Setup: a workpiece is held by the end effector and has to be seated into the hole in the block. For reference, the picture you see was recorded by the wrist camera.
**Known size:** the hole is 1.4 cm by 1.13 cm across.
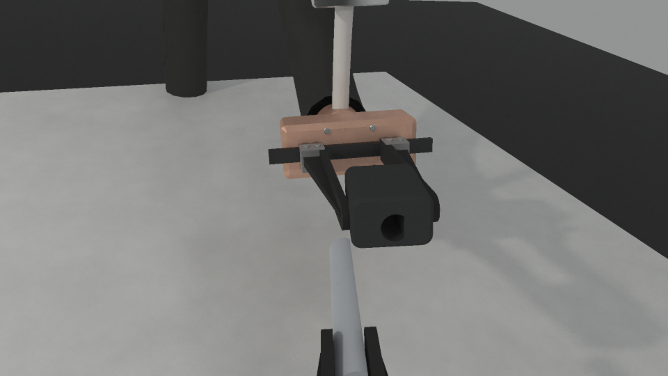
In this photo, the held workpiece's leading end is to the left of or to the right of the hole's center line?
left

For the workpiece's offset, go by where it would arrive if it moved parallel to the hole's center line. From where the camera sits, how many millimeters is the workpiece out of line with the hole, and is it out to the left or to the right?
25.9 mm, to the left

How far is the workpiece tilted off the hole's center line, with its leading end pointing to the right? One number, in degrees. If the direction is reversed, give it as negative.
0

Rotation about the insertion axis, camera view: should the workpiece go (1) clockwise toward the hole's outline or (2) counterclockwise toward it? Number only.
1
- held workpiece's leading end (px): (343, 250)
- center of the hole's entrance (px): (395, 227)
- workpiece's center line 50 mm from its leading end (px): (349, 314)
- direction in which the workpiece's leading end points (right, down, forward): [-0.03, -0.32, 0.95]
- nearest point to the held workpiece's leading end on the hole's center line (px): (399, 240)
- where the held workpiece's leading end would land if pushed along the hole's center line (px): (341, 237)
